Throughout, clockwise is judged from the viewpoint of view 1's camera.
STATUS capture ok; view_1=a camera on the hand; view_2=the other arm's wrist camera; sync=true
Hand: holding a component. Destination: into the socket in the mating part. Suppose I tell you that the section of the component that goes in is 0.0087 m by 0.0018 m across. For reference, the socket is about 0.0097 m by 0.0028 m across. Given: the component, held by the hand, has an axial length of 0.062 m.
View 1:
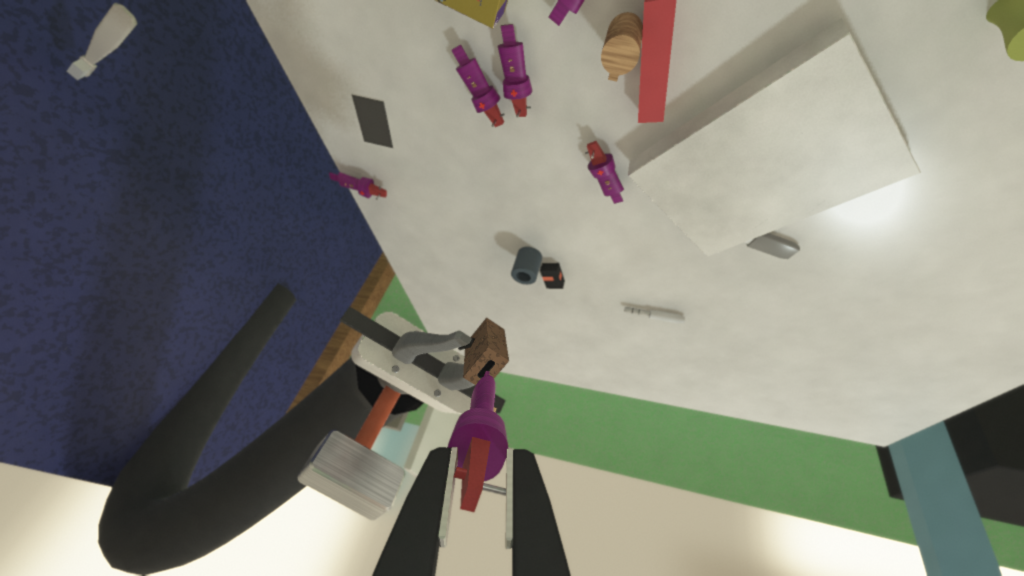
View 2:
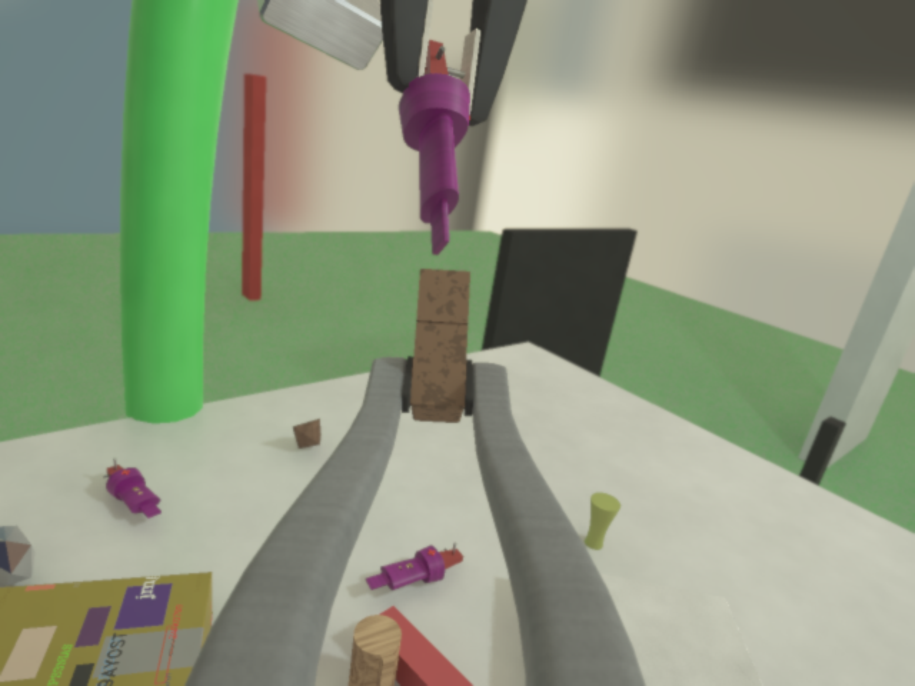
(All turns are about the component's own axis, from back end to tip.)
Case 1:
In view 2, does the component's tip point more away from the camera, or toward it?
toward
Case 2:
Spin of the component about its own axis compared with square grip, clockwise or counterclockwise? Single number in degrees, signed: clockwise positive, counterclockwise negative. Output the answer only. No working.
15
